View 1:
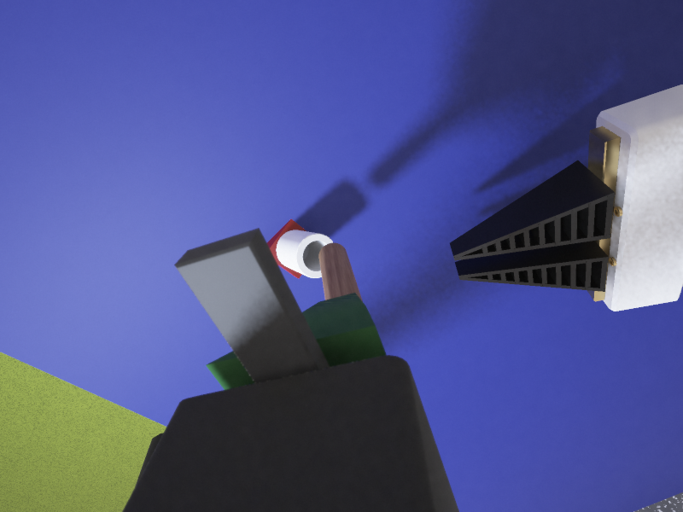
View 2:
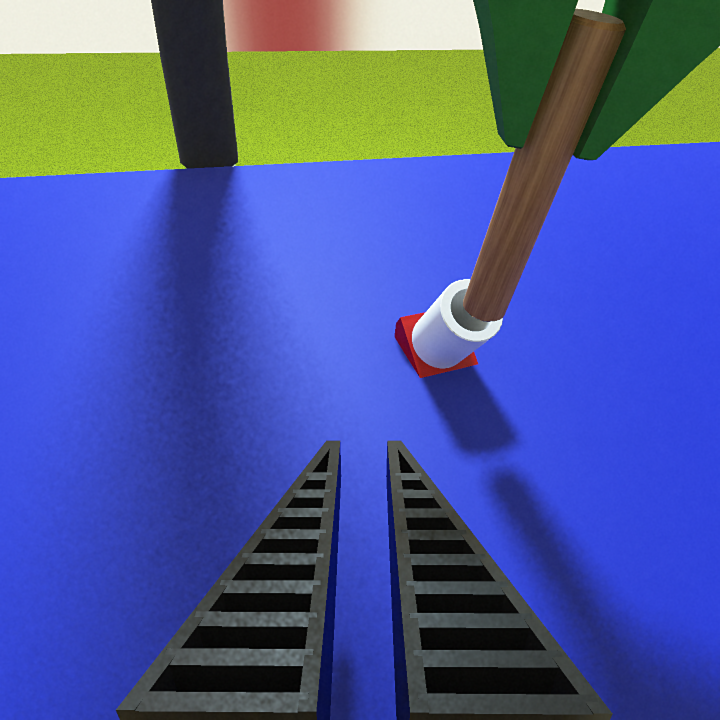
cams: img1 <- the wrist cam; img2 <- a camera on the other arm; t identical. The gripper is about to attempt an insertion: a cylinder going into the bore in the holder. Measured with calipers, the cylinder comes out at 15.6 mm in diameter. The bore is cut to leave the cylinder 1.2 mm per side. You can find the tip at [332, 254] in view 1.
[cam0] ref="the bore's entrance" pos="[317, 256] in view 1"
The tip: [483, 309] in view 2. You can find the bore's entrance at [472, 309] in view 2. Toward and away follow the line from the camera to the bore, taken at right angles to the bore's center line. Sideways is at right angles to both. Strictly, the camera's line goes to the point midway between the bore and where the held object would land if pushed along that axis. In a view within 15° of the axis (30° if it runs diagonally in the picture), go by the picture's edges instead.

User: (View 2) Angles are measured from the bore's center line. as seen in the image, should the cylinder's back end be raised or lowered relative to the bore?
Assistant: it should be lowered.
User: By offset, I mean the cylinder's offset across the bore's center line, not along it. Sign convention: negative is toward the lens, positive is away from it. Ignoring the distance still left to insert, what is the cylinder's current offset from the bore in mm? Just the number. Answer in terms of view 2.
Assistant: -4.0
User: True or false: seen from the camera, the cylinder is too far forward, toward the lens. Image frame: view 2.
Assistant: True
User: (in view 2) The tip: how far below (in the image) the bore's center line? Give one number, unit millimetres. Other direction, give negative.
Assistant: 2.7
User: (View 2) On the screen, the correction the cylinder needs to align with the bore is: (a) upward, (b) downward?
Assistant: (a) upward
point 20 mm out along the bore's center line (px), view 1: [333, 260]
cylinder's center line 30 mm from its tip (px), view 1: [339, 282]
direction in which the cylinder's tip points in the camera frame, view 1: [-0.13, -0.44, 0.89]
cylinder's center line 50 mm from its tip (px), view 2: [533, 179]
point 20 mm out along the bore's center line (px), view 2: [496, 287]
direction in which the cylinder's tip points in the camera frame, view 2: [-0.13, 0.70, 0.70]
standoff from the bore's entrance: 10.9 mm
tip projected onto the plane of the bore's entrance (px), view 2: [470, 320]
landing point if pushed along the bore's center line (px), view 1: [324, 252]
